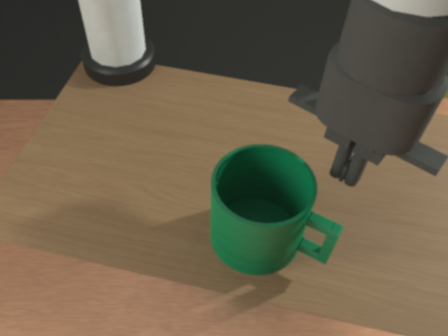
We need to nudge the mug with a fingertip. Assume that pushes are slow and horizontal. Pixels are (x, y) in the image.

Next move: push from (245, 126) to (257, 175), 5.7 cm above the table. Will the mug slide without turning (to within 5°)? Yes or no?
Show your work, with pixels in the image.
In the image, it goes mostly down.
The center of mass is at (264, 218). Projected to the push's height, it's at (267, 201).
The push's line passes through the center of mass.
Pushing down, through the center of mass, slides it with almost no turn.
Answer: Yes
